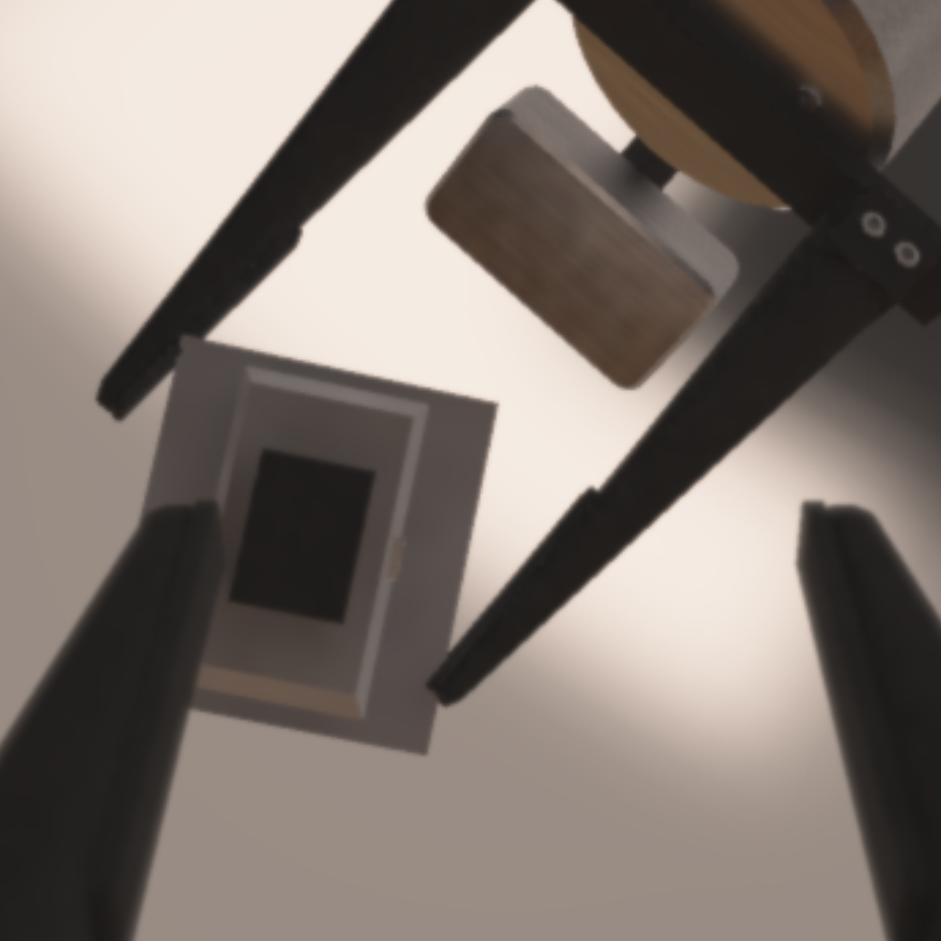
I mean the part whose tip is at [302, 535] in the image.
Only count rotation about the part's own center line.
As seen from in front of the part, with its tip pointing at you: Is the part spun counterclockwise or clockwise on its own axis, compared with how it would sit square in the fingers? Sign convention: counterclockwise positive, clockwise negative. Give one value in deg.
29.5
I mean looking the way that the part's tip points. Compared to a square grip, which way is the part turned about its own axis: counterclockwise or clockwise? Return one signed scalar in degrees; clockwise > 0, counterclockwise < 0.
29.5
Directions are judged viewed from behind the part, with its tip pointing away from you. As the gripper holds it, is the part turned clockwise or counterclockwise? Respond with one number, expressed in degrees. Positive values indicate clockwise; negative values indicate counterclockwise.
29.5
